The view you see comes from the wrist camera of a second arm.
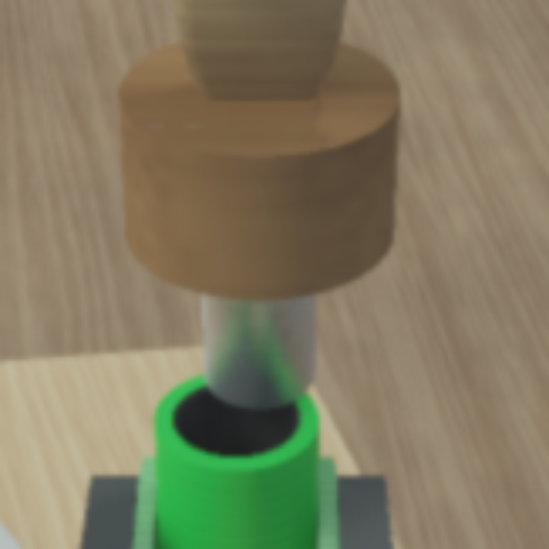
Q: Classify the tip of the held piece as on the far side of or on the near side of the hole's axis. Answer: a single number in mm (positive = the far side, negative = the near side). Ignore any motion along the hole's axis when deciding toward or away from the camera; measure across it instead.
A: 6
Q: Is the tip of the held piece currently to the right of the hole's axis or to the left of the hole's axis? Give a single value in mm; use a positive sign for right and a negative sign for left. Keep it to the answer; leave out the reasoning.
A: 2
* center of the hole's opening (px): [236, 417]
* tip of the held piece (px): [259, 377]
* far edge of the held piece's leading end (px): [259, 346]
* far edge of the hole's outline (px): [236, 382]
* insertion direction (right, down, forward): [0.00, 0.86, 0.52]
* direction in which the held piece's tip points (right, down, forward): [0.00, 0.86, 0.51]
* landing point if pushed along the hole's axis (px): [259, 378]
